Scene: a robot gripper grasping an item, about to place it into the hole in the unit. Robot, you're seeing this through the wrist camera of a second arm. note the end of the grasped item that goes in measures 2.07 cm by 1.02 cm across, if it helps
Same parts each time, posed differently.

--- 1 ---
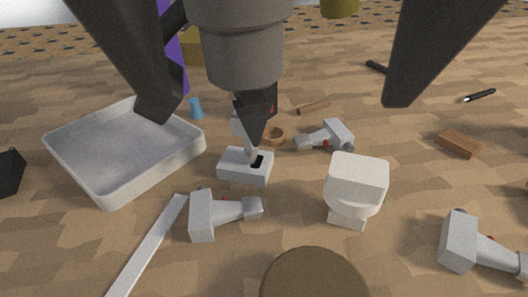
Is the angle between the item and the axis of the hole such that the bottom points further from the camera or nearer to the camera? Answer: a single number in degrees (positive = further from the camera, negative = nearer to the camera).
0
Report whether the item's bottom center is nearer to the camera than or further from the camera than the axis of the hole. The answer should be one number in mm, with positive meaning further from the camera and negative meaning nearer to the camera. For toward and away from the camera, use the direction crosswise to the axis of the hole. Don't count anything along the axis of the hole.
3.1
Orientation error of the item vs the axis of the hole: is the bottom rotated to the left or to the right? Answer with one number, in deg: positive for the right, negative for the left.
0
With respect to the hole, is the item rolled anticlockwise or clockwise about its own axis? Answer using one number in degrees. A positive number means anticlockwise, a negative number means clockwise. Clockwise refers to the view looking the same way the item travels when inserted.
1
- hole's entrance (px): (256, 161)

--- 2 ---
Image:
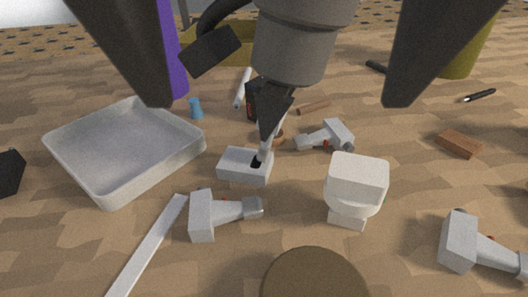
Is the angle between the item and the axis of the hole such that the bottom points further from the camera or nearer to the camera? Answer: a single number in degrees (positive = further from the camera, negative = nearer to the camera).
-2
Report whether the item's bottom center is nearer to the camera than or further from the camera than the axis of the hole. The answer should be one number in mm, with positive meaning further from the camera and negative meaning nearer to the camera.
1.5
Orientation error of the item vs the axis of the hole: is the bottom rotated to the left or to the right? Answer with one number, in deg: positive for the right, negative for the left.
-13
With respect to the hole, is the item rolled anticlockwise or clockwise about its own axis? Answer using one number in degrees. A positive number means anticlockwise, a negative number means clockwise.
-1
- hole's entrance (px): (256, 161)

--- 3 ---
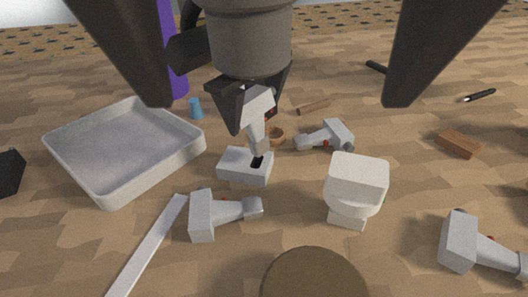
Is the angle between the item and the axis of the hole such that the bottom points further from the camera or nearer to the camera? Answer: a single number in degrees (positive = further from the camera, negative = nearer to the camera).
-2
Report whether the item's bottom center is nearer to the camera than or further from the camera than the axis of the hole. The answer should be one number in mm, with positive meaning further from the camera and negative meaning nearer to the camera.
-0.3
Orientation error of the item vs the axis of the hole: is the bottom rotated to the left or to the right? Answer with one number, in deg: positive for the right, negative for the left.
9
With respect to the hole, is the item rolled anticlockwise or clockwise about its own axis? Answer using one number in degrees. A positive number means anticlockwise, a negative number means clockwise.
-29
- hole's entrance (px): (256, 161)

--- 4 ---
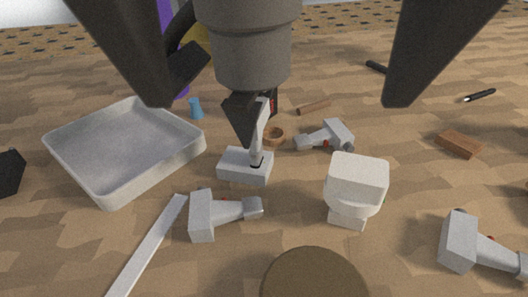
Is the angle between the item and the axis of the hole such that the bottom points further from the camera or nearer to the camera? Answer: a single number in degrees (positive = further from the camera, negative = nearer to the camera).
0
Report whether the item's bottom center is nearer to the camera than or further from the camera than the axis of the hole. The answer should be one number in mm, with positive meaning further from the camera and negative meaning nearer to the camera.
0.0
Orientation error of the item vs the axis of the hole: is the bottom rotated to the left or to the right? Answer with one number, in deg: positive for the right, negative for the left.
0
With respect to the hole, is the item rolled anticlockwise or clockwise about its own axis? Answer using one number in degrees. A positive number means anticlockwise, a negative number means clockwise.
0
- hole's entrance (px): (256, 161)

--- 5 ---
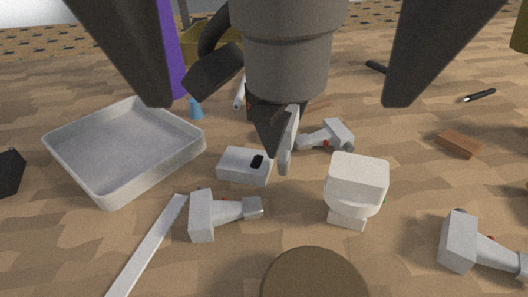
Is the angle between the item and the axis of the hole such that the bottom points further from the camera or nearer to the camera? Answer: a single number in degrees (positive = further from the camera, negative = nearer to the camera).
0
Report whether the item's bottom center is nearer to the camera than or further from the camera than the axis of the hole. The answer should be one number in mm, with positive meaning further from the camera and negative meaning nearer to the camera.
-14.3
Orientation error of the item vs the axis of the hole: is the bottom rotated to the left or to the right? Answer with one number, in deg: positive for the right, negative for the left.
0
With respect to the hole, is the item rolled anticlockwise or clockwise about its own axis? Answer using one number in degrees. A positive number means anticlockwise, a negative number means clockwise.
1
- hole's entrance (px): (256, 161)

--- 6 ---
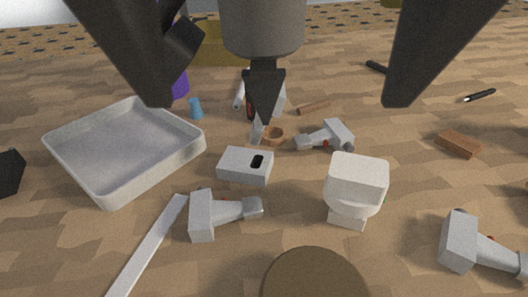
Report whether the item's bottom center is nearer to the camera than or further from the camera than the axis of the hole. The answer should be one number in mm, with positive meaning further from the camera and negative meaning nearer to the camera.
0.7
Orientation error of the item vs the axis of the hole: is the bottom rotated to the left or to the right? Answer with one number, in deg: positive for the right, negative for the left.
-19
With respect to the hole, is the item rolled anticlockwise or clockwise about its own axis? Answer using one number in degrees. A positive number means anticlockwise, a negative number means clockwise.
15
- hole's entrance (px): (256, 161)
